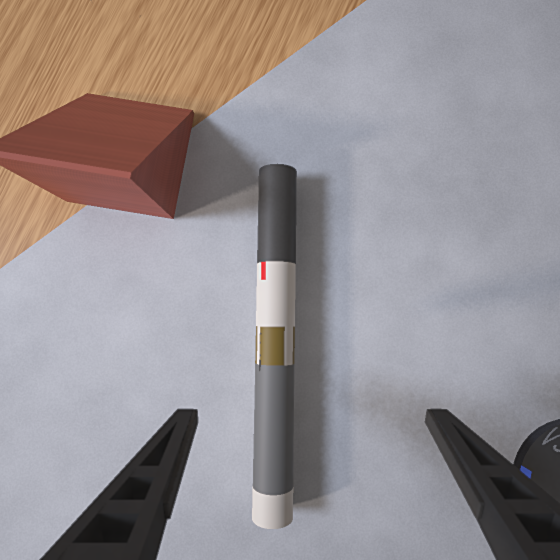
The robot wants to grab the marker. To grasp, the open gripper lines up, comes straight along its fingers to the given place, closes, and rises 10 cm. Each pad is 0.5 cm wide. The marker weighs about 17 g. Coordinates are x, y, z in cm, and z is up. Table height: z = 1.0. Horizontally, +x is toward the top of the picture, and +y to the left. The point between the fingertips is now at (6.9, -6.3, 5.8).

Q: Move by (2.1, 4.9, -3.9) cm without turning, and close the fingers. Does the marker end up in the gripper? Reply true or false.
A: false

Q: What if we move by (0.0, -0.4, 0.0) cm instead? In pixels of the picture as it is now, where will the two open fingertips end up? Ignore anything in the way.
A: (211, 415) and (438, 415)

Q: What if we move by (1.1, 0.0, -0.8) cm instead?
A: (204, 373) and (414, 373)

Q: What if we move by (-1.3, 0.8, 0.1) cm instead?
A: (170, 463) and (403, 463)

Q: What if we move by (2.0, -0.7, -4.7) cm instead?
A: (238, 338) and (397, 338)
